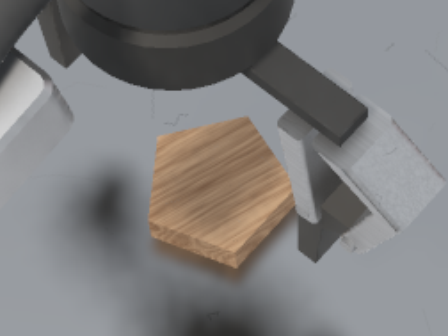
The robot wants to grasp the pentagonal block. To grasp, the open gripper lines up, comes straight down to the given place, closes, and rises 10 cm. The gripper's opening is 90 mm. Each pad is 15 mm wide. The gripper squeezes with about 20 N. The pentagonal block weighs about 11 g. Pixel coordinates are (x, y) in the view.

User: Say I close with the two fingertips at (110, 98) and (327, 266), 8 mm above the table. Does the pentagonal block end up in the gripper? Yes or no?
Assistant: Yes
